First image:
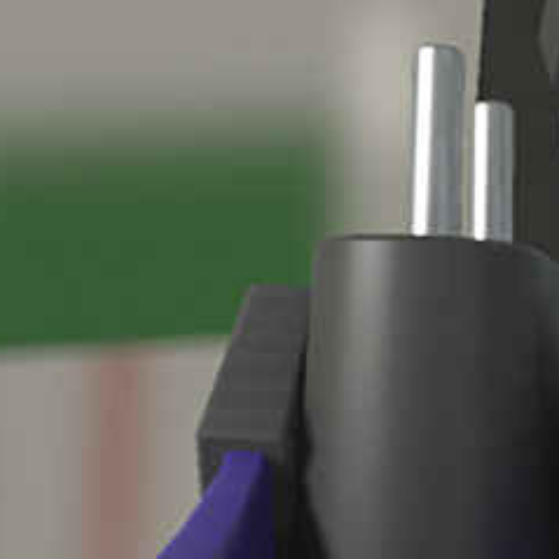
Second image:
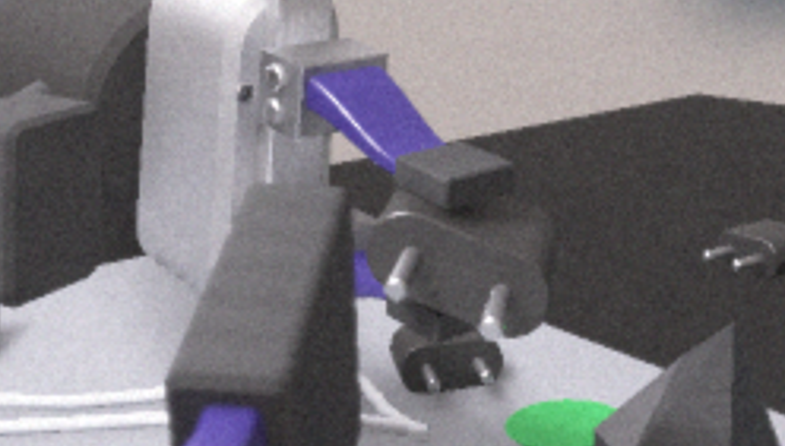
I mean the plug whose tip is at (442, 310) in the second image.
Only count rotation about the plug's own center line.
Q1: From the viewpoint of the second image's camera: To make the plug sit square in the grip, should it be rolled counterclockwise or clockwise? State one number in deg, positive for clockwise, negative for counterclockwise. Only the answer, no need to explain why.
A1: -15.2
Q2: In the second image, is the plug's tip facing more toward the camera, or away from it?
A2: Toward
